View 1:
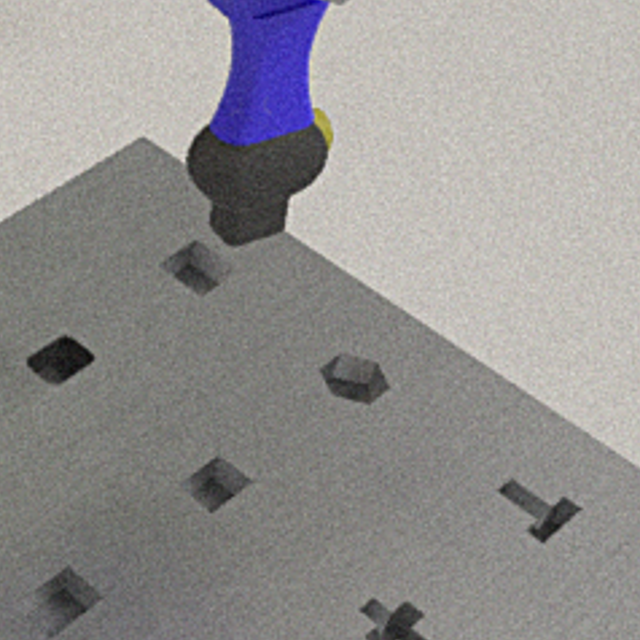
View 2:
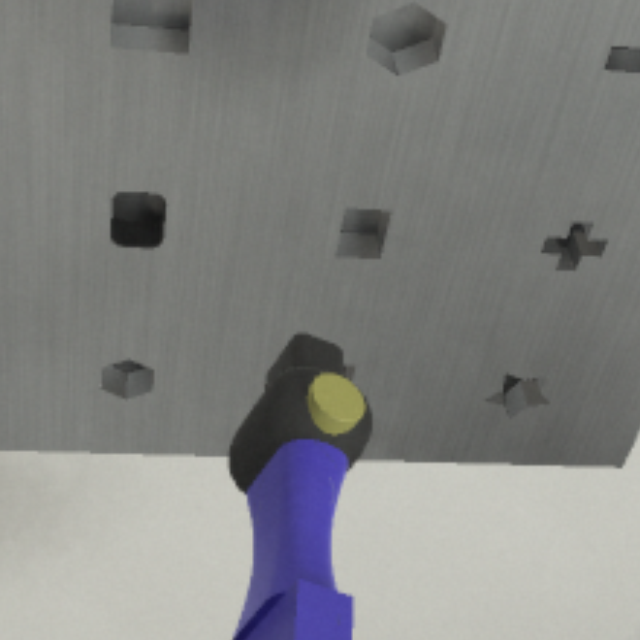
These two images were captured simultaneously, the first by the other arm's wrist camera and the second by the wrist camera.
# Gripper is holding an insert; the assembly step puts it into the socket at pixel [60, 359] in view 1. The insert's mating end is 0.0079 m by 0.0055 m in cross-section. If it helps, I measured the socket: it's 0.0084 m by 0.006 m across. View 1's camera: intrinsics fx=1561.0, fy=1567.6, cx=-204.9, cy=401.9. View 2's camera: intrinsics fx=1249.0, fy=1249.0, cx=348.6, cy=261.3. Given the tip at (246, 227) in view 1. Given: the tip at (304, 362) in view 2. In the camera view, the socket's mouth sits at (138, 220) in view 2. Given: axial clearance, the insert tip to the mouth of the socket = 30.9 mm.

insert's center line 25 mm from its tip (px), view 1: (273, 40)
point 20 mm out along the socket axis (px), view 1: (79, 252)
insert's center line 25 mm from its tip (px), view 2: (289, 575)
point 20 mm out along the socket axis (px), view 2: (133, 339)
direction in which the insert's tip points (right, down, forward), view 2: [0.02, -0.66, 0.75]
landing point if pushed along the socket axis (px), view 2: (286, 171)
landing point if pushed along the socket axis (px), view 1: (198, 400)
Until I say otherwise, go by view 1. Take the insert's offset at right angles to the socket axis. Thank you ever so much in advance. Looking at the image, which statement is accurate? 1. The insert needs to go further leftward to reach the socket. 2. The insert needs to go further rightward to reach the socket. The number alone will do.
1
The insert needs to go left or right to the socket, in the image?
Left
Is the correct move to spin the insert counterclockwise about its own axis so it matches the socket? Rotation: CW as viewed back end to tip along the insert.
yes
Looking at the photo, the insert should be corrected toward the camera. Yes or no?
No
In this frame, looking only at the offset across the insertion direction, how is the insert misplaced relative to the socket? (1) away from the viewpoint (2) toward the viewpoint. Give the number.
2
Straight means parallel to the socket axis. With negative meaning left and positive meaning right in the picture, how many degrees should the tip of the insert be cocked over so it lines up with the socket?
-6°
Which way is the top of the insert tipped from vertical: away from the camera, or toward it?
away
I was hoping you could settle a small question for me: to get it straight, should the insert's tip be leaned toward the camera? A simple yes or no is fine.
No
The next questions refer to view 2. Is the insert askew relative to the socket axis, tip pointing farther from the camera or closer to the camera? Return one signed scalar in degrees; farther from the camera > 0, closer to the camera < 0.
1
